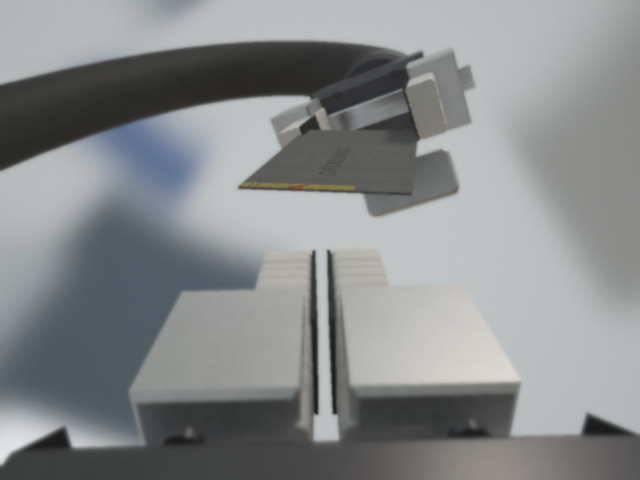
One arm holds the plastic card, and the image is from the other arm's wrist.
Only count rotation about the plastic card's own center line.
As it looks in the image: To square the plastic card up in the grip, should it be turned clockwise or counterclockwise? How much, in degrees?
19.0° counterclockwise

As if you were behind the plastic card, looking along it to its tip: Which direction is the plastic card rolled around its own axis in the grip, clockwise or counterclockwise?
counterclockwise
